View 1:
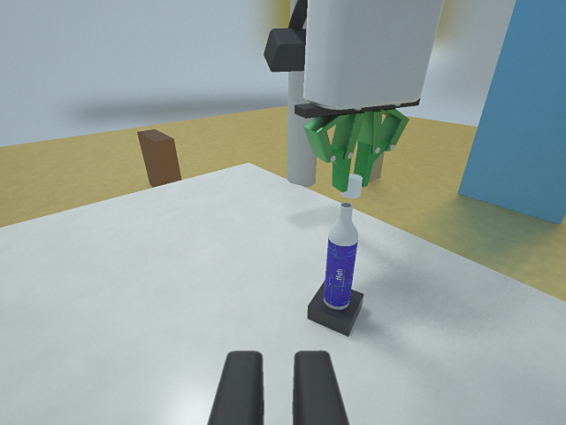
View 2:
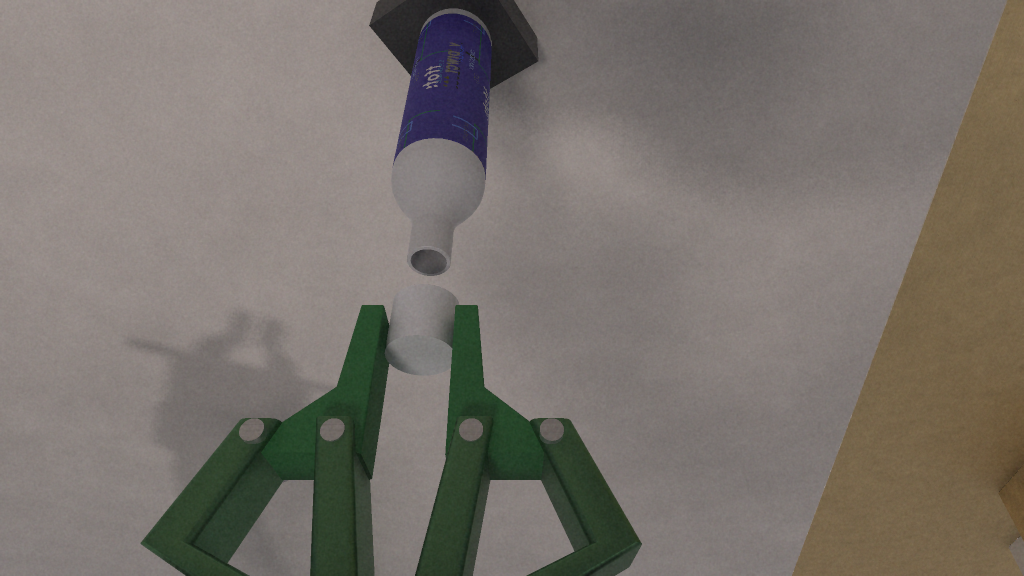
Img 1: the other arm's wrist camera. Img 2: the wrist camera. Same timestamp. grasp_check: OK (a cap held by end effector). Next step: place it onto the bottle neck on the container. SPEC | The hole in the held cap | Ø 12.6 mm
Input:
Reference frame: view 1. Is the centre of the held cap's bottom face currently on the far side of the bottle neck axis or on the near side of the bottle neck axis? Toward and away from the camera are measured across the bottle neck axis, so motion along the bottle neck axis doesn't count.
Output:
Near side

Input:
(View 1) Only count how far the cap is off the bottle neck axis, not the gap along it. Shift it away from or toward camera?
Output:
Away

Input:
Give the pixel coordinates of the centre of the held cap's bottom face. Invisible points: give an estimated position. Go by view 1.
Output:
[350, 194]

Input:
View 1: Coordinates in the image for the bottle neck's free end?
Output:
[346, 205]

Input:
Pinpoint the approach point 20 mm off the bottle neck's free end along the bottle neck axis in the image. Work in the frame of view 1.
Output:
[348, 183]

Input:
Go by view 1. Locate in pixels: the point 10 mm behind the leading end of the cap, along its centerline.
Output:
[351, 183]

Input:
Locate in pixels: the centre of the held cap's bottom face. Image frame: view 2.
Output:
[426, 304]

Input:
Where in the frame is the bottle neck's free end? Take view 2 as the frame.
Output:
[428, 261]

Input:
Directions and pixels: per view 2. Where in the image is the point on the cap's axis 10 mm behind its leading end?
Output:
[422, 338]

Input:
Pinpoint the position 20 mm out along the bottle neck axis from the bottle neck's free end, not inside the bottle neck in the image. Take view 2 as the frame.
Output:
[420, 326]

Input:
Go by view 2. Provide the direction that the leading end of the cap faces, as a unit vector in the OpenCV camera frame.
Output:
[0.00, -0.75, 0.66]

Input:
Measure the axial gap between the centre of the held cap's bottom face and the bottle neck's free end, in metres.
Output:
0.011

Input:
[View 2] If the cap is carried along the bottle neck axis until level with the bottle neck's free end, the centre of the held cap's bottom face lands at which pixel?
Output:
[430, 270]

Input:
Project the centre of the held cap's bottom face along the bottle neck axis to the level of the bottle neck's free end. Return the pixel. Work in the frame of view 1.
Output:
[349, 206]

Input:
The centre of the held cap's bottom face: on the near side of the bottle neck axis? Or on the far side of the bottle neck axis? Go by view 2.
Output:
Far side
